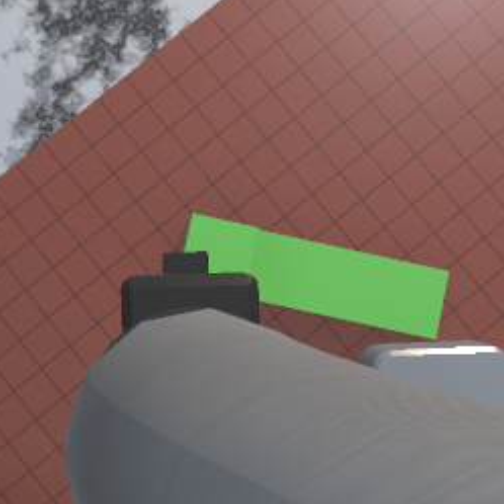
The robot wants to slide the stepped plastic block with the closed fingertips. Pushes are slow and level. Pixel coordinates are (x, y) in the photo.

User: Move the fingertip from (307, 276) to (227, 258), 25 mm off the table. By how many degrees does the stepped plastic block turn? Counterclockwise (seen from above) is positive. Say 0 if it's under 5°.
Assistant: 0
